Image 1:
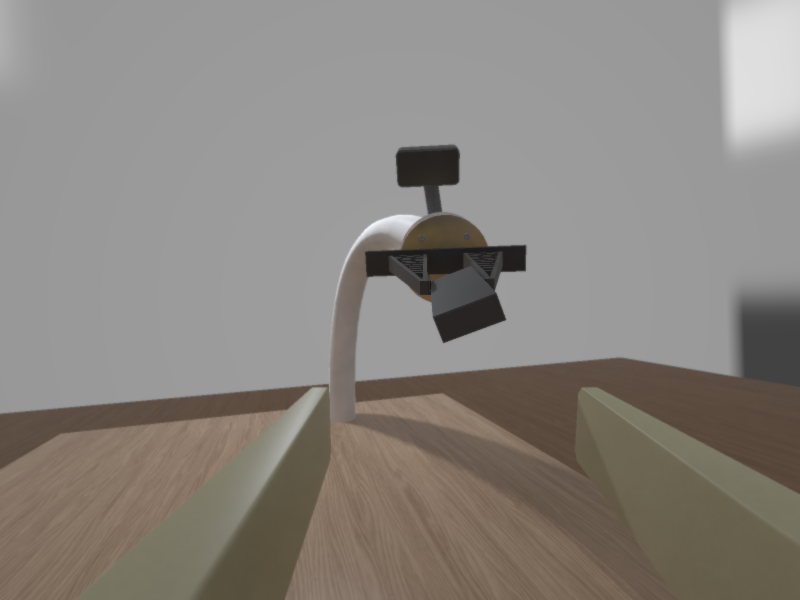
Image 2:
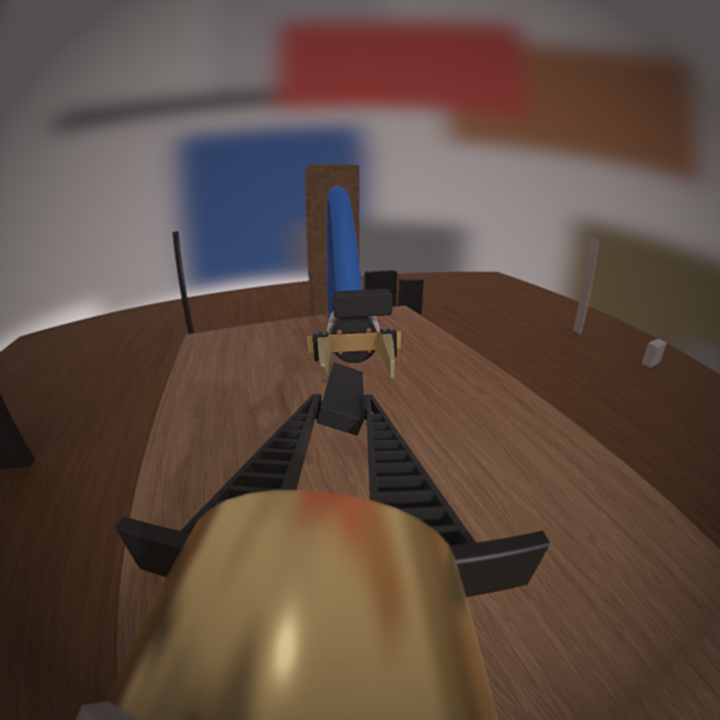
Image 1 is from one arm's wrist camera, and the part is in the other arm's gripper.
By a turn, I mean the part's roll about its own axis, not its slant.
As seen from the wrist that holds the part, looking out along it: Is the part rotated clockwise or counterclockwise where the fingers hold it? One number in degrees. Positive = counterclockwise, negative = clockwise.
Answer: -19.5
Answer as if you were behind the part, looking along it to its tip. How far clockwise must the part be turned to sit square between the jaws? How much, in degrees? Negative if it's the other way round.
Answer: -19.5
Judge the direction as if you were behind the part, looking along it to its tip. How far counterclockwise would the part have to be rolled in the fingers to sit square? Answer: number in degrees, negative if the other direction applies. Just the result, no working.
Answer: 19.5
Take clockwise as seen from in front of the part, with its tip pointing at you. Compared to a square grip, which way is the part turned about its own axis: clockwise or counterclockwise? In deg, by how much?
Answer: Counterclockwise, 19.5°
